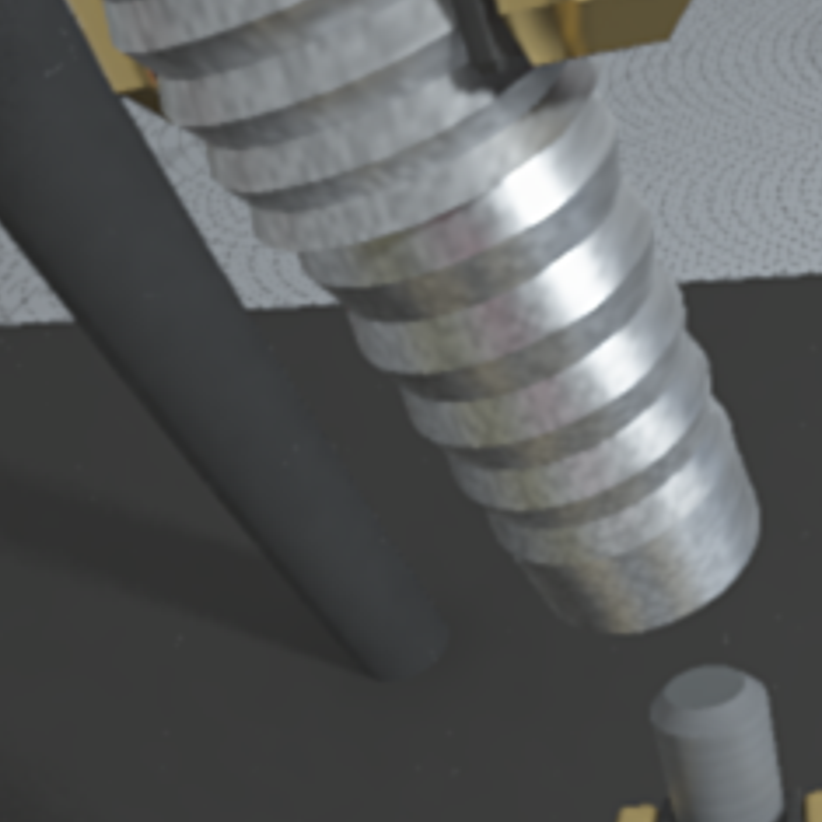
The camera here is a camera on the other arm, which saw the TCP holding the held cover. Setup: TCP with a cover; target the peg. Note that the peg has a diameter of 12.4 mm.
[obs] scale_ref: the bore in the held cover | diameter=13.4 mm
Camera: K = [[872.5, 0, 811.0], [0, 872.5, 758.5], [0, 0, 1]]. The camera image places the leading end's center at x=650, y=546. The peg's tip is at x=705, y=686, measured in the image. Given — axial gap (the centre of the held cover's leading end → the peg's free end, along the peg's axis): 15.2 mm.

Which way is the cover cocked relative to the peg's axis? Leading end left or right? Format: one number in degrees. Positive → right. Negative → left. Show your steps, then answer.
Leading end at x=650, y=546
30 mm back along its center line: x=474, y=219
If it were straight, that would be at x=567, y=166
The difference has a component of 95.7 px left
At about 14.4 px/mm, that's 95.7 / 14.4 = 6.6 mm
Its tail end leans asin(6.6 / 30) = 13° that way, so its leading end points right
Final answer: 13
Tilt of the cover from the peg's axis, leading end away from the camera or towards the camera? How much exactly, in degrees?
17° away
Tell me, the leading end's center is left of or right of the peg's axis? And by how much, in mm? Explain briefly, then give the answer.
Leading end at x=650, y=546, peg at x=705, y=686
Gap along the axis ≈ 15.2 mm
Pushed straight on, it lands at x=679, y=682
Its miss has a component of 24.0 px left
Scale that way ≈ 9.63 px/mm
Offset = 24.0 / 9.63 = 2.5 mm
Final answer: 2.5 mm left
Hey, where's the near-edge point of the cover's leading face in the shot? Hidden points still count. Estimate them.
x=673, y=623
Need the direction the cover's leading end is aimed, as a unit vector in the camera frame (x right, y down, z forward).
[0.24, 0.53, 0.81]
